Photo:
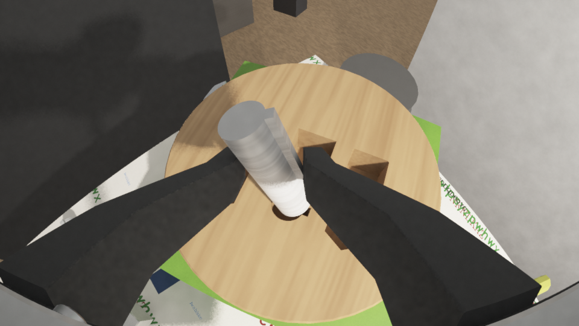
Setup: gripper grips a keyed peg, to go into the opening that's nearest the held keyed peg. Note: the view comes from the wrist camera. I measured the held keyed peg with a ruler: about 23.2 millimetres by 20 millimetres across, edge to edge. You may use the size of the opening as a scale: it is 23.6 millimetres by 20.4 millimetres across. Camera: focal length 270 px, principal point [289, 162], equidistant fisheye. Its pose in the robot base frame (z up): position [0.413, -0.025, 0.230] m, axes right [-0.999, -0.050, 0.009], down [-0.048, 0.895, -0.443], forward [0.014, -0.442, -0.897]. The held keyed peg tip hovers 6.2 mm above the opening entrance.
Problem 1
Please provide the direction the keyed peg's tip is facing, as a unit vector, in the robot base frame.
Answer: [-0.31, 0.12, -0.94]
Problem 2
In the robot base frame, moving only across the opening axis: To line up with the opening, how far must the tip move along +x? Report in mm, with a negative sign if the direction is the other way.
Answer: 3.5
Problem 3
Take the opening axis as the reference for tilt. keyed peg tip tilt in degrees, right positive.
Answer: 18
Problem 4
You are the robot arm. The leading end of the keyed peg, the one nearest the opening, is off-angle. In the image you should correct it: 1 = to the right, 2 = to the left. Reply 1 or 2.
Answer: 2
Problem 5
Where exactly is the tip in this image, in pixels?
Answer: [294, 200]
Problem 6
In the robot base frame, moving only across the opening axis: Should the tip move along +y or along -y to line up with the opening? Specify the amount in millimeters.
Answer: 0.3 mm +y
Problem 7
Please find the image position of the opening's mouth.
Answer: [288, 203]
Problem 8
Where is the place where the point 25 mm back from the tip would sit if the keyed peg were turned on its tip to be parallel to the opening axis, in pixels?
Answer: [295, 184]
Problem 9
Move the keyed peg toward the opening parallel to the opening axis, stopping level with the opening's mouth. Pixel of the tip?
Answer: [293, 203]
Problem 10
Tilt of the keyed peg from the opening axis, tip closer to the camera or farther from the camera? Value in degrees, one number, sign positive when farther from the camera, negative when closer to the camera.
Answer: -8
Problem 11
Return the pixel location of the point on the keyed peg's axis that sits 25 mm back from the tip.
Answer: [279, 178]
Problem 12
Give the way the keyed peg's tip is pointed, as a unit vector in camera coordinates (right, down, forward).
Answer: [0.30, 0.54, 0.78]
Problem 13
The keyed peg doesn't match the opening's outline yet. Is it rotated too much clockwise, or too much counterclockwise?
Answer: It's rotated too much counterclockwise.
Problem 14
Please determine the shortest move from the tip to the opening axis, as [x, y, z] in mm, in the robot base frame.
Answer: [3.5, 0.3, 0.0]
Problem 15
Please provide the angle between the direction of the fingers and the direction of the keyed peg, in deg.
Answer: 53
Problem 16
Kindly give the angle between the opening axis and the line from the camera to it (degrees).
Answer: 18
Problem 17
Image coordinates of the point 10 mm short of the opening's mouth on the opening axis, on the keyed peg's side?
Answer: [288, 198]
